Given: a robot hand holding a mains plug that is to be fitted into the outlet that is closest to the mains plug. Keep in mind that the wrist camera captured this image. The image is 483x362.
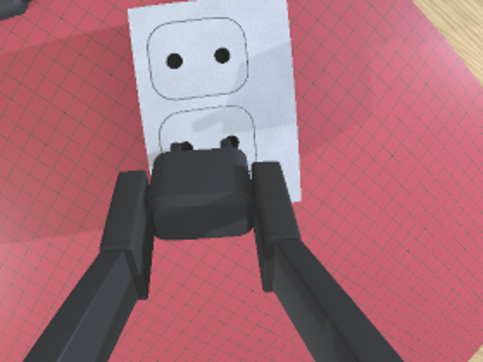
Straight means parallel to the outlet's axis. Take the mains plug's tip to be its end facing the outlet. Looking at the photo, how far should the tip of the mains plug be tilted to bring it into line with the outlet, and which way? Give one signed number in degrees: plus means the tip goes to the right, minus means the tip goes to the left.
-6°

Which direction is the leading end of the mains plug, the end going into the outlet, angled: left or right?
right

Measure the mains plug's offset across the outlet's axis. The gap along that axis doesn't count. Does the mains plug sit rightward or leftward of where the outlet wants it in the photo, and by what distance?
Leftward, 4.1 mm

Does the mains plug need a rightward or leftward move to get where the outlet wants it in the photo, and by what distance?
Rightward, 4.1 mm

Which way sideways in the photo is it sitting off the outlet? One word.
left

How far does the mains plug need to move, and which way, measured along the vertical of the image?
2.6 mm toward the bottom

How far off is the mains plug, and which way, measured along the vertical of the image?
2.6 mm toward the top

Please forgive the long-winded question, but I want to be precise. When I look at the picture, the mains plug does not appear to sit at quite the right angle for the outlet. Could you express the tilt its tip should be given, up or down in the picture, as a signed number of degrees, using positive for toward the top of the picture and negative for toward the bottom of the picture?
-20°

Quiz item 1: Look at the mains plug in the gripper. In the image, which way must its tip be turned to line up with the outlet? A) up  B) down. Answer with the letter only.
B

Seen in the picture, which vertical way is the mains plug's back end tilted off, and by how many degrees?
Down, 20°
